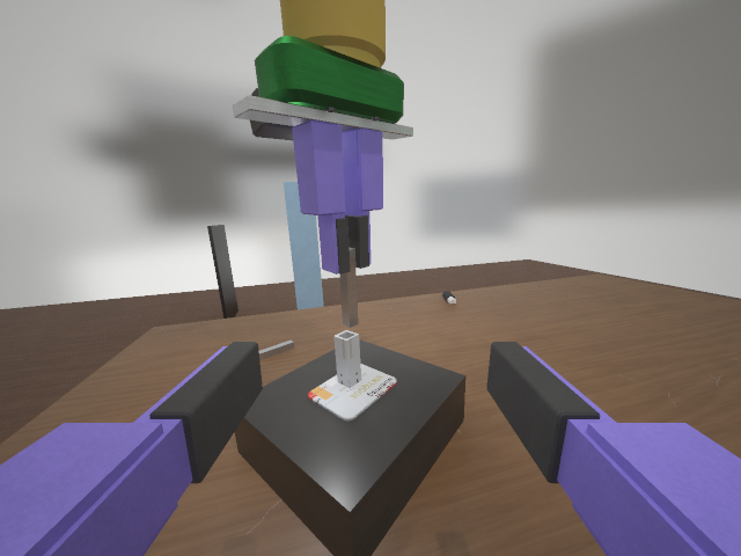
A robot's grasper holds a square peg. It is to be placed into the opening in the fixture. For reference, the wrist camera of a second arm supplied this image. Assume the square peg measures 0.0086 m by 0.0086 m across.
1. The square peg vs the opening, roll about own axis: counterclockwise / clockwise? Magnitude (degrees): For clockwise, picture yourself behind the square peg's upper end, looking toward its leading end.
Hard to tell from this view: somewhere between 17.0° clockwise and 31.0° counterclockwise. A closer look or another angle would help.
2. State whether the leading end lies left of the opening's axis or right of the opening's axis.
right
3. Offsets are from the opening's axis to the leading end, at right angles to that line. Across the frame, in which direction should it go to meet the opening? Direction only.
left
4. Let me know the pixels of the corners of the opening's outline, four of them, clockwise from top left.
(337, 335), (346, 331), (355, 334), (346, 338)
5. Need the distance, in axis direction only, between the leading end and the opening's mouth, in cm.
0.3
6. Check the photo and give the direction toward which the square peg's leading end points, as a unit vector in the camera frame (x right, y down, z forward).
[0.02, 0.94, 0.33]
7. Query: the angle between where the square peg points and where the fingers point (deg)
0.0
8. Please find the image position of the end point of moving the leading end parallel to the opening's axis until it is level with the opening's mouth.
(350, 327)
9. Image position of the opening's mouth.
(346, 335)
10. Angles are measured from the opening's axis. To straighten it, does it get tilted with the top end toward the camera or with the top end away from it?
Top away
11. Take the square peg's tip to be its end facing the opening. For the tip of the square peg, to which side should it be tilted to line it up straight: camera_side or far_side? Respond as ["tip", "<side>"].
["tip", "camera_side"]
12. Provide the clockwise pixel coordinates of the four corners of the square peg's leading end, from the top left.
(342, 324), (351, 320), (358, 323), (349, 327)
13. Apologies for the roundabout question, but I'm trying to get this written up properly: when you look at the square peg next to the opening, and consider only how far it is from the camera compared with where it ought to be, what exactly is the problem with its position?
It's too far from the camera
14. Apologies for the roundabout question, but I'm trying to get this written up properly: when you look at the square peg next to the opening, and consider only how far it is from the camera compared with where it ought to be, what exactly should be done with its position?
Move it closer to the camera
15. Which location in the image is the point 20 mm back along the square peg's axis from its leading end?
(349, 300)
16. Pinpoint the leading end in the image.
(350, 324)
